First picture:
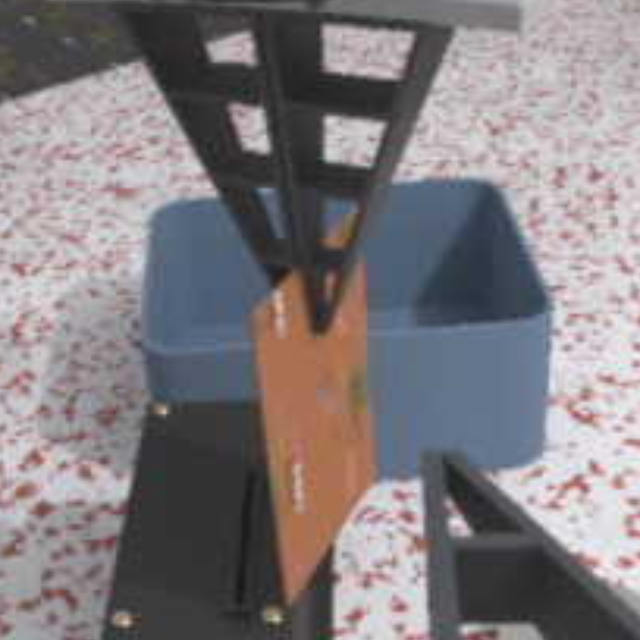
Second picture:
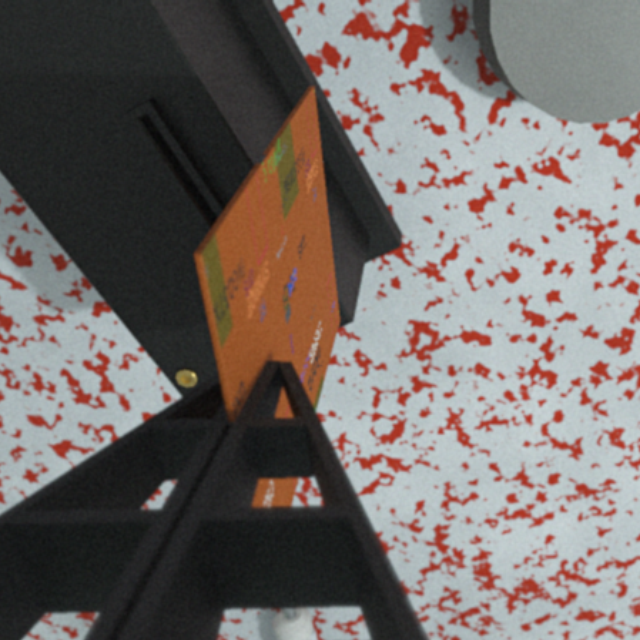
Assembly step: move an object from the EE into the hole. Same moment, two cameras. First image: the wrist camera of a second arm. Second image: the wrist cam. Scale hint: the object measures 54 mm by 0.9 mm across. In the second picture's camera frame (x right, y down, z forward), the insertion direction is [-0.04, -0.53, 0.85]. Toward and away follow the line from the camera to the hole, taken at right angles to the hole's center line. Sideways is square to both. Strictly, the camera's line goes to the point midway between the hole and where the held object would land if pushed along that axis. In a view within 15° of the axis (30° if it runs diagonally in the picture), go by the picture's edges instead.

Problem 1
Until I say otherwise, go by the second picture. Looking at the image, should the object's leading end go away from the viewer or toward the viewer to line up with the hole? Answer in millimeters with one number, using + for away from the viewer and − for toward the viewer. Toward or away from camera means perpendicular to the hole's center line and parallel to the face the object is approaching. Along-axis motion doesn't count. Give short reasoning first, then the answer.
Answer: The second picture: tip at (326, 212), hole at (219, 230)
The first picture: tip at (332, 539), hole at (245, 532)
Let g be the gap along the axis, d the offset away from the second picture's camera, and s the offset to the right in the second picture
s ≈ 18.6 mm
In the second picture it looks -15.9 mm out along the axis: 0.43 g + 0.9 d - 0.1 s = -15.9
In the first picture it looks -5.0 mm out along the axis: 0.75 g - 0.28 d - 0.6 s = -5.0
Solving: g = 2.0 mm, d = -16.6 mm
=> 16.6

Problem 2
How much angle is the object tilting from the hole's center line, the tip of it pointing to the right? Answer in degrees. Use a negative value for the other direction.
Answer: 1

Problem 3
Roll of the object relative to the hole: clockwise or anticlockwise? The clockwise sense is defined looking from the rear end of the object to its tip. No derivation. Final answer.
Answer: clockwise

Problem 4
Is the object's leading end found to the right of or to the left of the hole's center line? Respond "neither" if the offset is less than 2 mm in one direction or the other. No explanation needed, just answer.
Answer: right

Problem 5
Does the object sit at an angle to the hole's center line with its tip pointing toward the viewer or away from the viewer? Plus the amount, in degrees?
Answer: 1 deg toward

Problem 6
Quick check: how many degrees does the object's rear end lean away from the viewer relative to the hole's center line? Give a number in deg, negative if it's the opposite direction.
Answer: 1

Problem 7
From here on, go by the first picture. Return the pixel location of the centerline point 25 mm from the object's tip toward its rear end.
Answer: (326, 467)

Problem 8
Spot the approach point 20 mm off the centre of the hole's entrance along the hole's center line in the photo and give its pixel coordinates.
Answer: (238, 475)

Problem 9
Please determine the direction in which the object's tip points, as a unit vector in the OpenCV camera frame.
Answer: [0.02, 0.76, 0.64]

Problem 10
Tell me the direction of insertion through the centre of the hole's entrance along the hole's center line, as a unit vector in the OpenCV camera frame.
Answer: [0.00, 0.77, 0.64]

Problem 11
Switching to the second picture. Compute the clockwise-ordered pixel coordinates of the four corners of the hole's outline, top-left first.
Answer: (140, 122), (147, 118), (288, 324), (281, 327)

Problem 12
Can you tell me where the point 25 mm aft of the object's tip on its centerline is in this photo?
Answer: (308, 258)

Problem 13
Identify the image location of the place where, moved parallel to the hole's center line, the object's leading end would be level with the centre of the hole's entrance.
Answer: (327, 209)

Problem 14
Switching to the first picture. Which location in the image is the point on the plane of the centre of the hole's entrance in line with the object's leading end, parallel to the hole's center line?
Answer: (333, 545)
